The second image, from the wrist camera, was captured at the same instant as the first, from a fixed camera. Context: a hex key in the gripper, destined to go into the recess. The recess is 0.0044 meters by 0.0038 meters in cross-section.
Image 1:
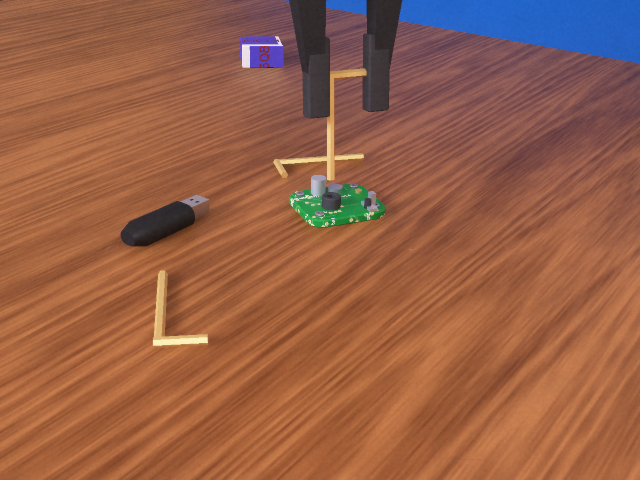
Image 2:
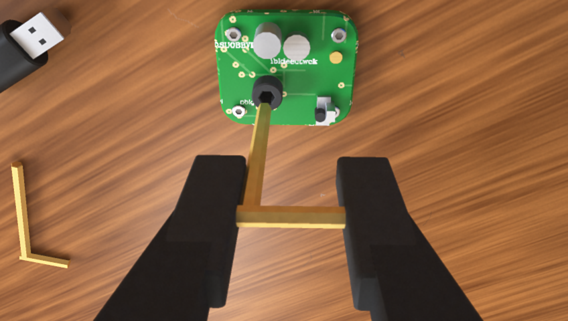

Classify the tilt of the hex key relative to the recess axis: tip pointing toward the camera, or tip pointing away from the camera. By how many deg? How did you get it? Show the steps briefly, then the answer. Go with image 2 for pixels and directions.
Tip at (264, 108)
30 mm back along its center line: (255, 165)
If it were straight, that would be at (256, 177)
The difference has a component of 11.9 px toward the camera
At about 3.79 px/mm, that's 11.9 / 3.79 = 3.1 mm
Its back end leans asin(3.1 / 30) = 6° that way, so its tip points away from the camera
Answer: Away, 6°
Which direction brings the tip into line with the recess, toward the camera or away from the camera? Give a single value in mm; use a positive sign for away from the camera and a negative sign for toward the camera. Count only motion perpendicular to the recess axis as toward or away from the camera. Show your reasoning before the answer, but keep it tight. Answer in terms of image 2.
Image 2: tip at (264, 108), recess at (267, 97)
Image 1: tip at (330, 179), recess at (331, 195)
Let g be the gap along the axis, d the offset away from image 2's camera, and s the offset to the right in image 2
s ≈ -0.3 mm
In image 2 it looks 2.8 mm out along the axis: 0.47 g + 0.88 d = 2.8
In image 1 it looks 7.2 mm out along the axis: 0.91 g - 0.39 d + 0.12 s = 7.2
Solving: g = 7.6 mm, d = -0.9 mm
Answer: 0.9
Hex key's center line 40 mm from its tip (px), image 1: (330, 92)
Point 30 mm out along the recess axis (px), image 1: (334, 133)
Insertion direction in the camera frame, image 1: [-0.03, 0.89, 0.45]
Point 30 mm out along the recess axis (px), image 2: (259, 160)
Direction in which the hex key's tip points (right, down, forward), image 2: [0.02, -0.50, 0.87]
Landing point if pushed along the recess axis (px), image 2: (266, 95)
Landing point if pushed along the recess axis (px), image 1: (330, 194)
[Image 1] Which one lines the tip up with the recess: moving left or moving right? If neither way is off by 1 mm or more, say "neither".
neither
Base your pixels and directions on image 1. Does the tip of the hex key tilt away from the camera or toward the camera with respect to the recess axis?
Toward
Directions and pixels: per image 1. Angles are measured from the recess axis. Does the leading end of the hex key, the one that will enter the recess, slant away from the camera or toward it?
toward
